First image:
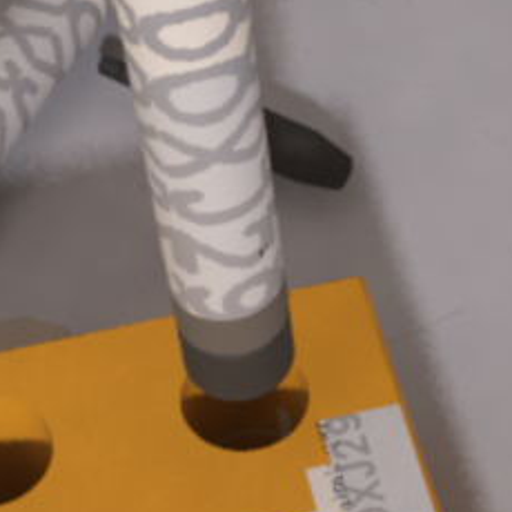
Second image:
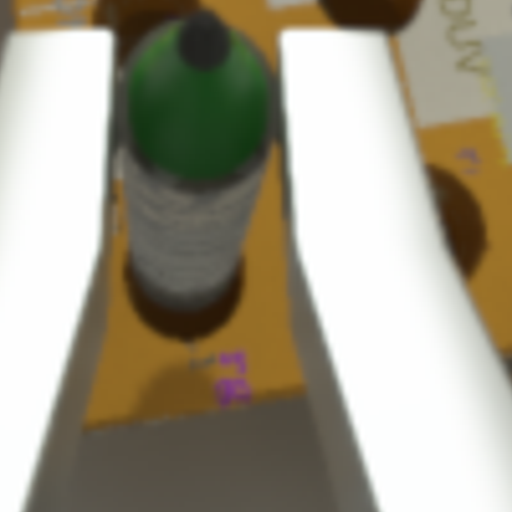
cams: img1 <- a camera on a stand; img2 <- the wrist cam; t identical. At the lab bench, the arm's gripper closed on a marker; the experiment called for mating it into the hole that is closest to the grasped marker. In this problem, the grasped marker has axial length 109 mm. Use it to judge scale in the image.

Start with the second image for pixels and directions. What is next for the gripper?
Swing the marker's rear end 2° toward the bottom of the picture, pivoting on its bottom. Move the marker 1.6 mm toward the bottom of the picture. Then slide it straight in.
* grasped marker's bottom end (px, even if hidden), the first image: [239, 357]
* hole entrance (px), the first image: [244, 397]
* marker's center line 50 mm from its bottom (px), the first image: [198, 105]
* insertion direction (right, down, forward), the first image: [0.10, 0.74, 0.66]
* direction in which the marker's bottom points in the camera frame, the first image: [0.12, 0.71, 0.69]
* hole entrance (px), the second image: [184, 271]
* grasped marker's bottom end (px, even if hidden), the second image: [183, 249]
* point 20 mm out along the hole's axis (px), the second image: [183, 255]
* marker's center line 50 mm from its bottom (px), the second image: [190, 176]
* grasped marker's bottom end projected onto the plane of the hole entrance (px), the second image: [184, 258]
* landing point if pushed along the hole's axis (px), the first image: [245, 407]

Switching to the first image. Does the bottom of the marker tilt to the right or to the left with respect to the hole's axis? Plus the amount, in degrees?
right, 1°

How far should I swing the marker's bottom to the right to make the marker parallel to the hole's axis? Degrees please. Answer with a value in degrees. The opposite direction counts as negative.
-1
